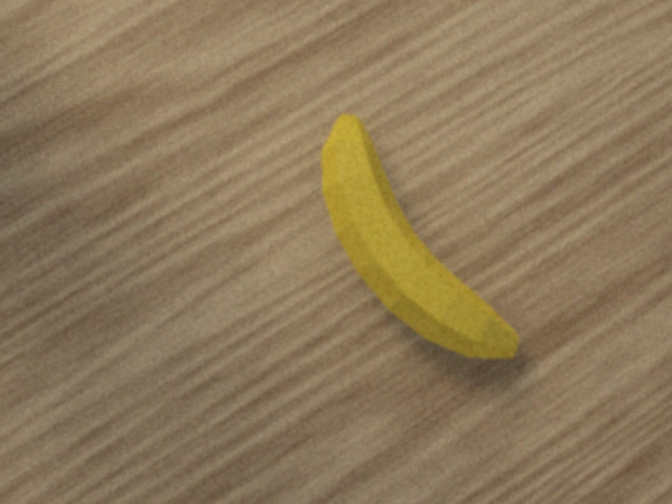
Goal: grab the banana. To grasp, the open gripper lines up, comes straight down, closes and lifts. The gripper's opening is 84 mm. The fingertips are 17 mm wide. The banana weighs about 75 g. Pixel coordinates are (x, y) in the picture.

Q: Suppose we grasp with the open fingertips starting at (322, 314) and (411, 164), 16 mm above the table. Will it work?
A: No.
